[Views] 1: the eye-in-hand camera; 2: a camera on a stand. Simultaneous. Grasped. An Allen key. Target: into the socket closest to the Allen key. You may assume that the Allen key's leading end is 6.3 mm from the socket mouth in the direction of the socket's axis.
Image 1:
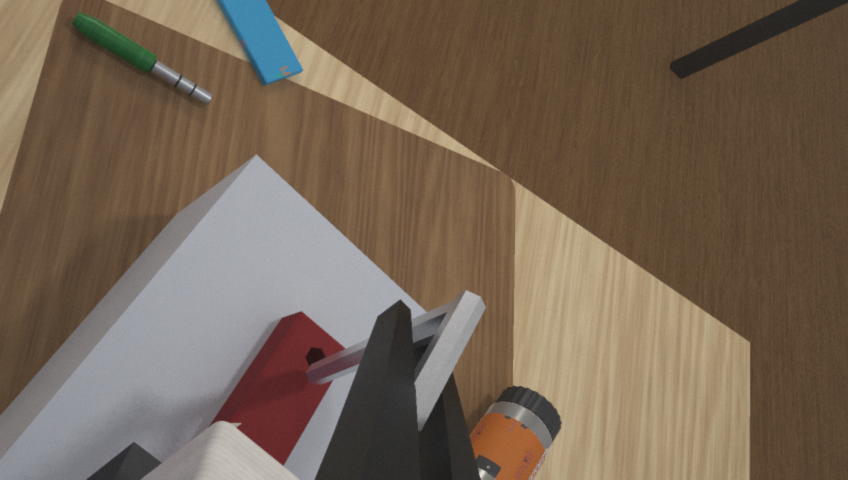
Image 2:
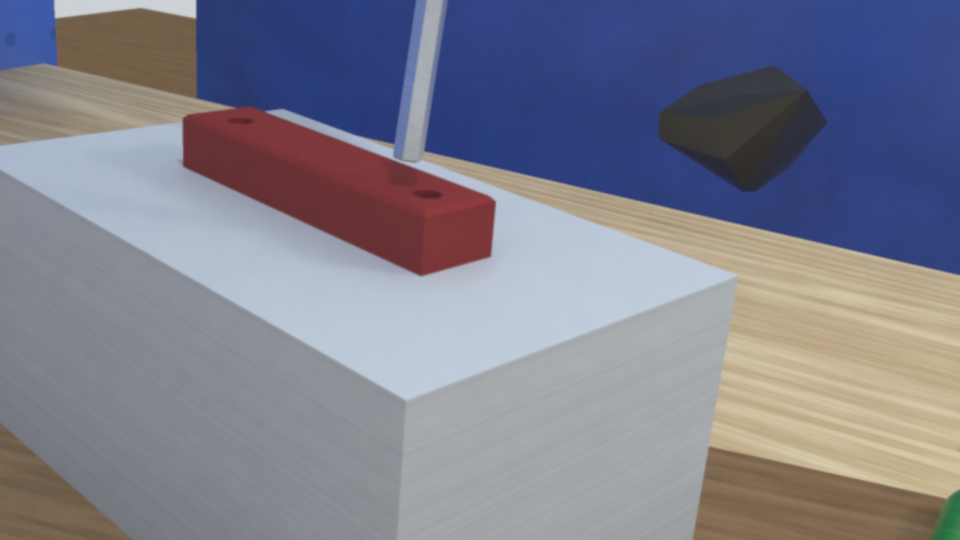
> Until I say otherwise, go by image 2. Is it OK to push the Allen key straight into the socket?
Not yet. Swing the Allen key's back end 5 degrees left and 6 degrees closer to the camera, pivoting on its tip. Turn it 2 degrees counterclockwise, as seen from its back end. Move the Allen key 5.0 mm right and 5.1 mm closer to the camera. Then guide it straight in.
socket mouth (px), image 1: [316, 358]
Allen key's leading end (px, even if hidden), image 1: [315, 374]
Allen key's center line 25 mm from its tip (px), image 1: [349, 360]
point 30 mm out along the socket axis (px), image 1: [366, 347]
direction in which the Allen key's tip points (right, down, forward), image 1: [-0.52, 0.32, 0.79]
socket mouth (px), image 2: [426, 193]
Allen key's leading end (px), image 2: [407, 159]
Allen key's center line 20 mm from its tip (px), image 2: [420, 75]
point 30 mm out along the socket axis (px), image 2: [435, 65]
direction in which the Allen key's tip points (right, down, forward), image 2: [-0.17, 0.95, 0.26]
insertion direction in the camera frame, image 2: [-0.08, 0.93, 0.36]
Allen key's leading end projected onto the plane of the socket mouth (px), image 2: [405, 185]
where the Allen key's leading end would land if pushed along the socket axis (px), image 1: [305, 376]
